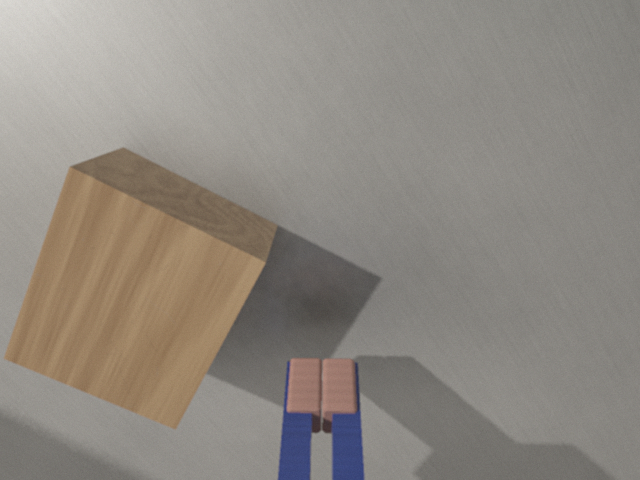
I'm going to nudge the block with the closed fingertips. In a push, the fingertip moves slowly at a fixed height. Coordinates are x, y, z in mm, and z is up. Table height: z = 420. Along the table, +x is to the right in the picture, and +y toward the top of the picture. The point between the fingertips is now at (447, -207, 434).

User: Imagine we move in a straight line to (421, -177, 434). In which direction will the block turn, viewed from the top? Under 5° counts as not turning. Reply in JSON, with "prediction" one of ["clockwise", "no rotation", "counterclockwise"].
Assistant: {"prediction": "counterclockwise"}

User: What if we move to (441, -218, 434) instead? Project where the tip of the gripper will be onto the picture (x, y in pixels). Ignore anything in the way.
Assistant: (299, 403)
